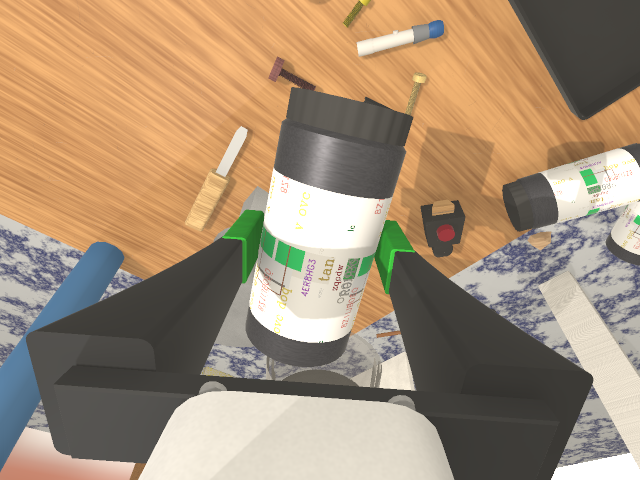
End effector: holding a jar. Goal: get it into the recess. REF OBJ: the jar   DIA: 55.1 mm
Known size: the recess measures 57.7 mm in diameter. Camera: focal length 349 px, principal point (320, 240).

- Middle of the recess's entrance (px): (324, 358)
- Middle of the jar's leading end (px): (296, 333)
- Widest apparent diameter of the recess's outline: 105 px
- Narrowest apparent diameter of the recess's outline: 70 px
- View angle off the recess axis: 51 degrees
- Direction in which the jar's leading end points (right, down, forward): [-0.22, 0.91, 0.34]
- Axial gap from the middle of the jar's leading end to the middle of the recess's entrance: 15.2 mm
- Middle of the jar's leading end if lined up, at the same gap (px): (326, 335)
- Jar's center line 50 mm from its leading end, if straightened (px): (301, 247)
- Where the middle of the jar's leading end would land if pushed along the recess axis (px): (295, 356)
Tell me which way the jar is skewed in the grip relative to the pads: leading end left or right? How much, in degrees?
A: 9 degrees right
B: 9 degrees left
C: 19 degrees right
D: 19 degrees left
B
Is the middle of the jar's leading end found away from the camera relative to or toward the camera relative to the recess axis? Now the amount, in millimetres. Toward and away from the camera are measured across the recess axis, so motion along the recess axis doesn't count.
Away, 0.3 mm
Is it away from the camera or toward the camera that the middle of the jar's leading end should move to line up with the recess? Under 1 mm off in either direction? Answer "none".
none
